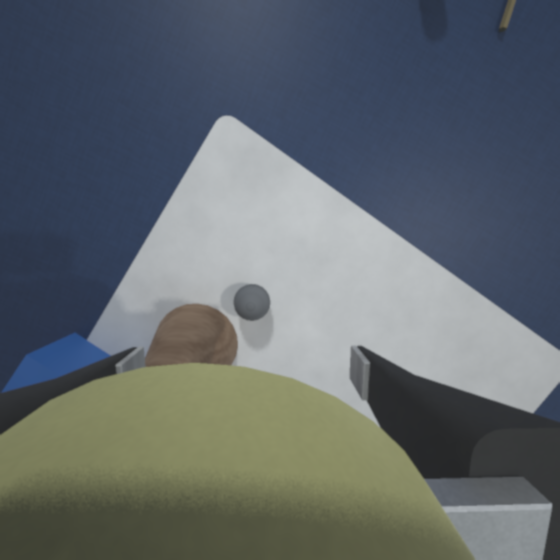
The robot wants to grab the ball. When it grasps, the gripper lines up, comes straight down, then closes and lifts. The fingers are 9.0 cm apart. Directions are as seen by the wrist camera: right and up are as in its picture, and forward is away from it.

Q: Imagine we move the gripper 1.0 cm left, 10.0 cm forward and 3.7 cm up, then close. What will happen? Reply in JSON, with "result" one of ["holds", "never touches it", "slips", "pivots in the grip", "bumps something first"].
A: {"result": "slips"}

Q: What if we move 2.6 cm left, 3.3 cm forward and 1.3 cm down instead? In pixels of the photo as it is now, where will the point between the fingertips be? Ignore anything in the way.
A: (211, 366)

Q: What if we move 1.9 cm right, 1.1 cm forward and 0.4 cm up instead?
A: (290, 346)
